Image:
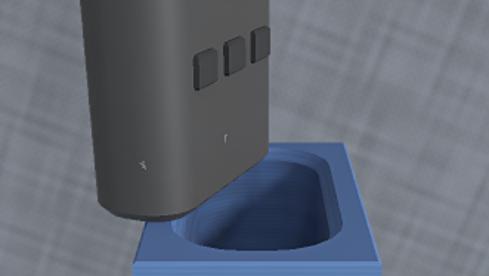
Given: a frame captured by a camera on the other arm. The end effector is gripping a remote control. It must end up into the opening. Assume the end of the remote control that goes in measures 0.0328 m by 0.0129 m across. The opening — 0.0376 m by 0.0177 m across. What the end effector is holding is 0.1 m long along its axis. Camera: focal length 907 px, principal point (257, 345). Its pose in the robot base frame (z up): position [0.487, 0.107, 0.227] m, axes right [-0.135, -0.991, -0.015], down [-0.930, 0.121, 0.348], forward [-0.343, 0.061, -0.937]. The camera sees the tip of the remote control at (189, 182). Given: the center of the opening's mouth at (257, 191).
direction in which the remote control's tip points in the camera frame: [0.00, 0.88, 0.48]
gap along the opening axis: 0.02 cm
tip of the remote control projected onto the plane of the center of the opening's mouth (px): (189, 183)

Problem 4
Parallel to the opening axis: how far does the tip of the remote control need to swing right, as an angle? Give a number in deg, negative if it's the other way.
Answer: 0

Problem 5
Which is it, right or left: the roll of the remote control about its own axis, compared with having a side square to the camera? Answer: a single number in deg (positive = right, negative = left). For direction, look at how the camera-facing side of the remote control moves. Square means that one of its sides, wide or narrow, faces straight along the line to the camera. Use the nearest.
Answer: -27

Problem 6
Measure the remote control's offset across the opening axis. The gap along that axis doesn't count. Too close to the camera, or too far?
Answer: Too far.

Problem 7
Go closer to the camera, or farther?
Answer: Closer.

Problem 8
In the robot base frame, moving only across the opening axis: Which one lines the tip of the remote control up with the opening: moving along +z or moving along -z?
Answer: +z

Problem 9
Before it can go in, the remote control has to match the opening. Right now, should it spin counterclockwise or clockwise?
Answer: counterclockwise

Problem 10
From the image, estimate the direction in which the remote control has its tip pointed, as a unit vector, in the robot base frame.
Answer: [-0.98, 0.13, -0.14]

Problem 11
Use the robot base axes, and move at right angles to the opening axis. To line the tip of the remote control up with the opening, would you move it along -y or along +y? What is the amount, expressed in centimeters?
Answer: -y, 0.89 cm

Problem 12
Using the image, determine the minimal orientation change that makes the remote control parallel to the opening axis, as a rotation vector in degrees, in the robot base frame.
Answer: [0, 0, 0]
